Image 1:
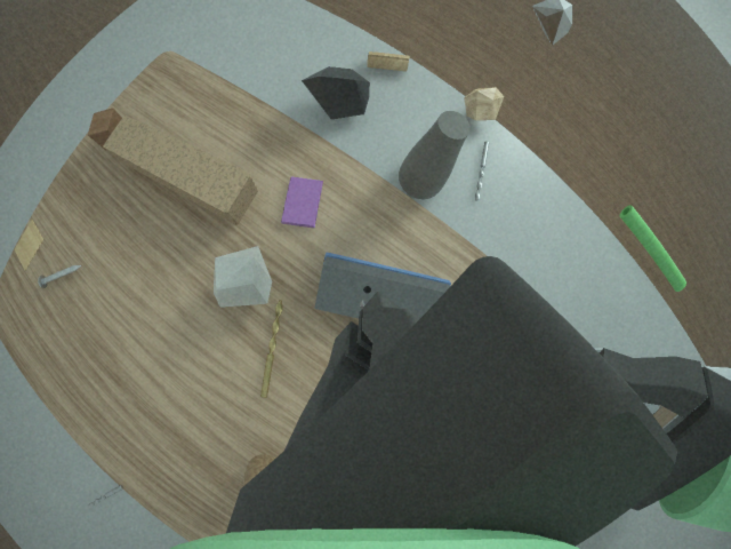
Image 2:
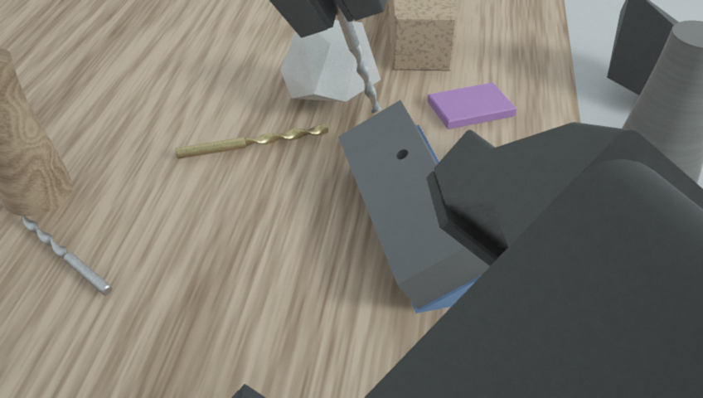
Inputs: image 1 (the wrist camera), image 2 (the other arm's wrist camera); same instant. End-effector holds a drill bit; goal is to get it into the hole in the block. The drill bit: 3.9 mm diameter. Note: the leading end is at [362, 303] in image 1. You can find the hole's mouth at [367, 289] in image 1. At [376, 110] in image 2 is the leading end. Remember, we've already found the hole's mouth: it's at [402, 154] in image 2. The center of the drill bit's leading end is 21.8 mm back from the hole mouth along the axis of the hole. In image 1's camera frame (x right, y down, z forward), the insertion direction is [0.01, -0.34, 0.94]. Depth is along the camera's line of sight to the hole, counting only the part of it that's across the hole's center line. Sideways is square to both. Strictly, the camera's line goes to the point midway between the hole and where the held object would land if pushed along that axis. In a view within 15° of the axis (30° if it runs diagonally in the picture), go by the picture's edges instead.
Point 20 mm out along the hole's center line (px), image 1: [367, 304]
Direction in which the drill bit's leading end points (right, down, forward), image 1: [-0.12, -0.19, 0.97]
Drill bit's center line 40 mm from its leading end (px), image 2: [344, 19]
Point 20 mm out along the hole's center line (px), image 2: [378, 118]
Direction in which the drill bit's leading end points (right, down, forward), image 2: [0.27, 0.60, 0.75]
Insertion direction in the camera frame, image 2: [0.45, 0.58, 0.68]
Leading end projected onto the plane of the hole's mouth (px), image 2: [401, 149]
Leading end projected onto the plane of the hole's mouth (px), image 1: [363, 287]
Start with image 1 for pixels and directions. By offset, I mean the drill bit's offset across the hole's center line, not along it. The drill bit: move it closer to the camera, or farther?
Farther
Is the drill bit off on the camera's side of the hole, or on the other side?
the camera's side
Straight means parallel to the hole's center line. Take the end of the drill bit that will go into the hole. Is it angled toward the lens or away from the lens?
Away from the lens
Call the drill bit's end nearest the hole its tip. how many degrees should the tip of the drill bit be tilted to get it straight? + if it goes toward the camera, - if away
+9°
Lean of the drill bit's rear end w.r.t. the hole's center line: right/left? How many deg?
Unclear from this view: somewhere between 1° left and 28° right. A closer look or another angle would help.
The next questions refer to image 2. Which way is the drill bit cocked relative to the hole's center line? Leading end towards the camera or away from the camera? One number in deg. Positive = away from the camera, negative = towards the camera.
6
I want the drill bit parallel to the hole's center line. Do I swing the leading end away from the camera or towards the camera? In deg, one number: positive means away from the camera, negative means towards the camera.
-6
